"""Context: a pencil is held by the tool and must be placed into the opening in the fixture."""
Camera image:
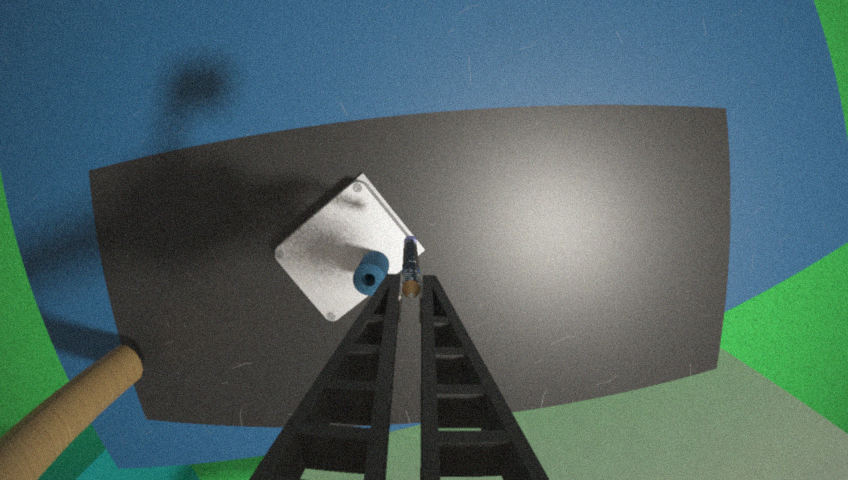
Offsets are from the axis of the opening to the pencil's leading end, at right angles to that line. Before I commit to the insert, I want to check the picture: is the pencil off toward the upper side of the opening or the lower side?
It's off toward the upper side in the picture.
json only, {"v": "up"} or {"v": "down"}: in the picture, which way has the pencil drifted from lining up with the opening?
{"v": "up"}
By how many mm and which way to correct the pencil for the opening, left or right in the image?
28.5 mm left
